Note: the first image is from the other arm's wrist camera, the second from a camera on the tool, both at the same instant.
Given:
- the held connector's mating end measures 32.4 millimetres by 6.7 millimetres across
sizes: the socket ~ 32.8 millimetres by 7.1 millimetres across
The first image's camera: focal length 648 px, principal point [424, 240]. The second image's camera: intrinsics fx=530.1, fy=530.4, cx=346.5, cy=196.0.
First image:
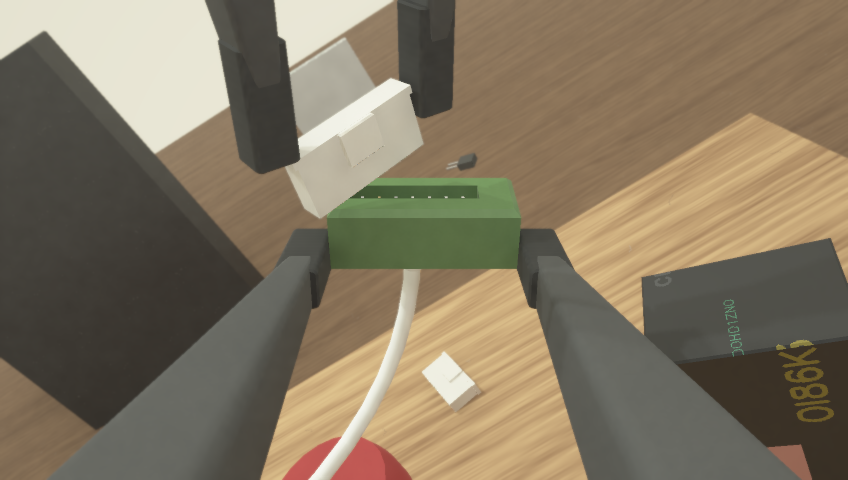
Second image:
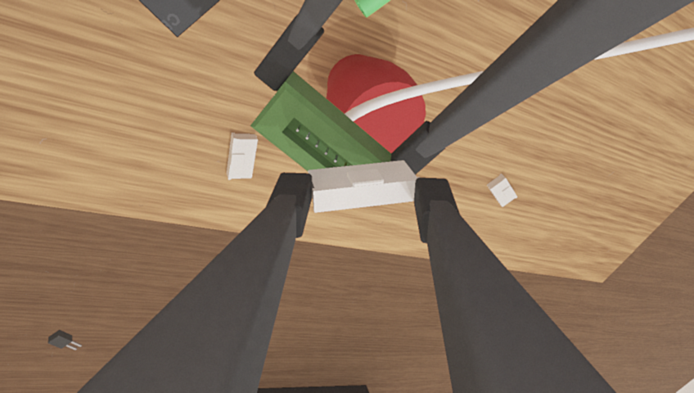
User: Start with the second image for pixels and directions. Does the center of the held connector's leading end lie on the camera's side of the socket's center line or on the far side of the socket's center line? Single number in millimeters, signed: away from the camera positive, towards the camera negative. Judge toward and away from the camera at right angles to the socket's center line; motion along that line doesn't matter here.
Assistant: +0.8
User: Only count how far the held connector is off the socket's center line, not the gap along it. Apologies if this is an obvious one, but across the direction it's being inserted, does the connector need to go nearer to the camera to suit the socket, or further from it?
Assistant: nearer
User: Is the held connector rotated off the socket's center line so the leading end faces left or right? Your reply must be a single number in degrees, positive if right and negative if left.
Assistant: -17
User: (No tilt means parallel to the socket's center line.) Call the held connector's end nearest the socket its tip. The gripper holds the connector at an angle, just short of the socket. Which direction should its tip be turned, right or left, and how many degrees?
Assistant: Right, 17 degrees
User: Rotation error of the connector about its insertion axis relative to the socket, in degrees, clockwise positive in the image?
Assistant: -41
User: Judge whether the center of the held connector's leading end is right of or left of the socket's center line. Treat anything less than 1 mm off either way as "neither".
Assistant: right
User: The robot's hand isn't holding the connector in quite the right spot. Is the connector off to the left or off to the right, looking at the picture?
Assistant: It's off to the right.
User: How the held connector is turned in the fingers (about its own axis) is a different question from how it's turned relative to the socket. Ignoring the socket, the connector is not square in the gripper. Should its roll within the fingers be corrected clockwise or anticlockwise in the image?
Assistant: Clockwise
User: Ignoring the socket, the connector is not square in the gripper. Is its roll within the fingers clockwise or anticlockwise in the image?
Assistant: Anticlockwise
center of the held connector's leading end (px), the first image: [365, 176]
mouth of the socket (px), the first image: [412, 191]
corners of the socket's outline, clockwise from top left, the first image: [348, 185], [477, 185], [479, 198], [345, 198]
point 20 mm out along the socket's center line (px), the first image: [411, 115]
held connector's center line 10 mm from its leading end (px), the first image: [353, 142]
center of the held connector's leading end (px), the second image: [356, 174]
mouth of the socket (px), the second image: [325, 155]
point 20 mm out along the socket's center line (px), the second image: [316, 180]
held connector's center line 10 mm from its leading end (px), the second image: [363, 186]
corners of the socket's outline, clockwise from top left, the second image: [294, 117], [368, 177], [355, 191], [281, 132]
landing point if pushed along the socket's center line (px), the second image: [358, 166]
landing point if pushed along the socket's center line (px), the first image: [367, 199]
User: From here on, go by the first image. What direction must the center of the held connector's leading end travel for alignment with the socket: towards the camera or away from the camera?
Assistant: away
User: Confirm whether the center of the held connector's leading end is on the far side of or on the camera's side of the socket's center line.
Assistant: camera's side
